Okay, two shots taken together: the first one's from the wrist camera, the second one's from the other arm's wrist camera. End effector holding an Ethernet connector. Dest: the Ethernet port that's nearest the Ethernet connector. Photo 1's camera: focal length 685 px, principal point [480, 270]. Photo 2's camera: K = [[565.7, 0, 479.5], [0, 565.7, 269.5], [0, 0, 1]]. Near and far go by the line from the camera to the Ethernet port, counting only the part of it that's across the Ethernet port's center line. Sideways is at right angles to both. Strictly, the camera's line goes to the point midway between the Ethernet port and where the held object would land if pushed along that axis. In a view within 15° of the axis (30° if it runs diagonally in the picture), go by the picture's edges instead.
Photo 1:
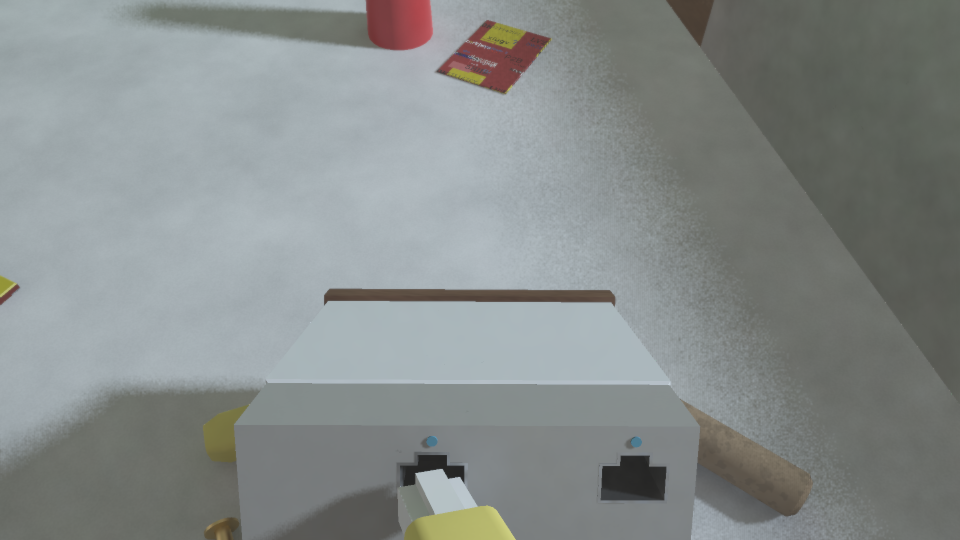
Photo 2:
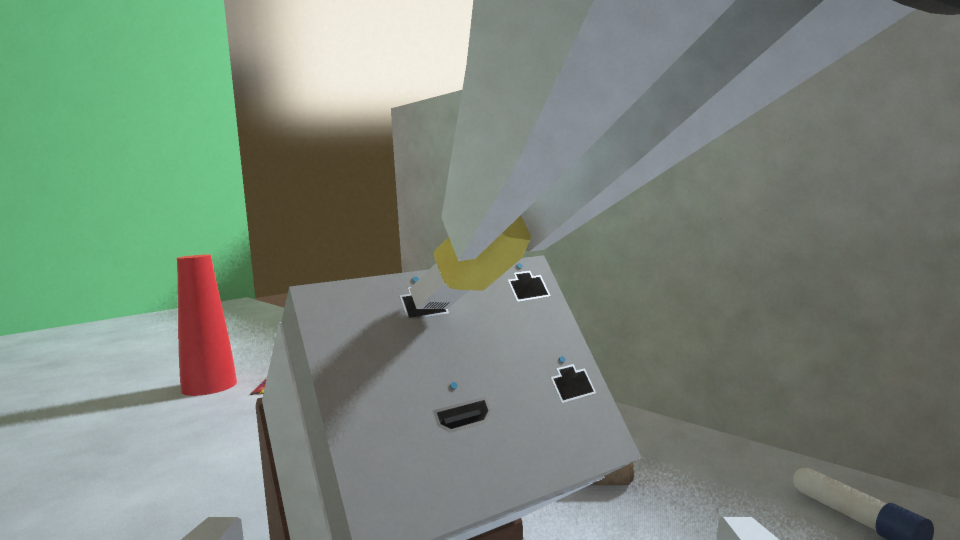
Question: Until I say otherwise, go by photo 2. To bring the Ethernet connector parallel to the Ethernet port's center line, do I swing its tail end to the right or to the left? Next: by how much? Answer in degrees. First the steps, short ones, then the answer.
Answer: Tip at [428, 299]
10 mm back along its center line: [448, 280]
If it were straight, that would be at [439, 281]
The difference has a component of 7.8 px to the right
At about 3.63 px/mm, that's 7.8 / 3.63 = 2.1 mm
Its tail end leans asin(2.1 / 10) = 12° that way, so its tip points to the left
Answer: 12 degrees left
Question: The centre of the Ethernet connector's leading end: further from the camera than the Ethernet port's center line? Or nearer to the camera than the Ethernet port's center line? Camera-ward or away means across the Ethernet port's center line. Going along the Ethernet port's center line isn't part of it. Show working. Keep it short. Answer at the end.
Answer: Photo 2: tip at [428, 299], Ethernet port at [424, 304]
Photo 1: tip at [429, 498], Ethernet port at [432, 482]
Let g be the gap along the axis, d the offset away from photo 2's camera, and s the offset to the right in photo 2
s ≈ 0.2 mm
In photo 2 it looks 1.8 mm out along the axis: 0.57 g + 0.82 d = 1.8
In photo 1 it looks 2.7 mm out along the axis: 0.5 g - 0.67 d + 0.55 s = 2.7
Solving: g = 4.2 mm, d = -0.7 mm
Answer: Nearer
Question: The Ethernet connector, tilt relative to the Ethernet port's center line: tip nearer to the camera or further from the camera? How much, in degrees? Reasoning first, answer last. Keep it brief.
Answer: Tip at [428, 299]
10 mm back along its center line: [448, 280]
If it were straight, that would be at [439, 281]
The difference has a component of 6.4 px further from the camera
At about 2.87 px/mm, that's 6.4 / 2.87 = 2.2 mm
Its tail end leans asin(2.2 / 10) = 13° that way, so its tip points nearer to the camera
Answer: 13 degrees nearer
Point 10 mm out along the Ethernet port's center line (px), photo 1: [429, 512]
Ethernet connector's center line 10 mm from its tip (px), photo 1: [443, 528]
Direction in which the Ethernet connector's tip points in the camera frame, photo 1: [-0.32, -0.20, 0.93]
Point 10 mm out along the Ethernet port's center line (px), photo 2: [434, 287]
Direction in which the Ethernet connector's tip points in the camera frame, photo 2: [-0.62, 0.55, 0.57]
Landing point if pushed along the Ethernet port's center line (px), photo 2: [424, 306]
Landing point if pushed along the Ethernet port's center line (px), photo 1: [430, 486]
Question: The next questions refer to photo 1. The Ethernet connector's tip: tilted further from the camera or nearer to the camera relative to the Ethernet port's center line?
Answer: Further
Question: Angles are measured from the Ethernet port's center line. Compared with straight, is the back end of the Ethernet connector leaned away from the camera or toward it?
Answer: Toward the camera
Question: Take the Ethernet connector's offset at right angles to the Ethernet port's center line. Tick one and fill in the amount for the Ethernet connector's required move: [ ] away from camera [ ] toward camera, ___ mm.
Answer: Toward camera, 0.7 mm
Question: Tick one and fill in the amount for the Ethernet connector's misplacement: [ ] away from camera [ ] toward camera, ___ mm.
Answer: Away from camera, 0.7 mm
